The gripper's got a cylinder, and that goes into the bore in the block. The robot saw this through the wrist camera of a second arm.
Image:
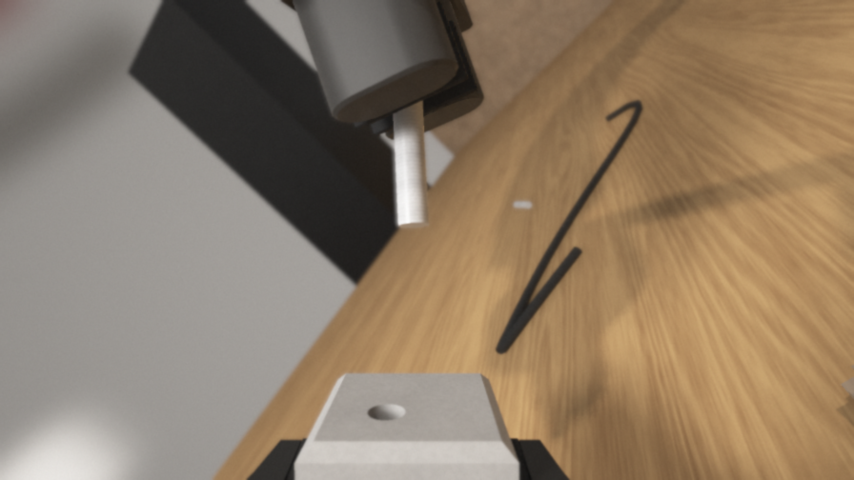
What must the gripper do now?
Swing the cylinder's tail end 2 degrees to the right and 13 degrees toward the viewer, pivoting on its tip. Shift the cylinder 4.7 mm to the left and 12.6 mm toward the viewer. Then slide it straight in.
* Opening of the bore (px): (386, 412)
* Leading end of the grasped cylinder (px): (413, 225)
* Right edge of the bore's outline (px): (405, 411)
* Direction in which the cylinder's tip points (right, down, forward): [0.05, 0.99, -0.15]
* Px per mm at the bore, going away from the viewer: 2.7
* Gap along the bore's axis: 28.9 mm
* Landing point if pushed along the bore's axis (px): (414, 382)
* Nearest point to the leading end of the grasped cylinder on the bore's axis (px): (385, 228)
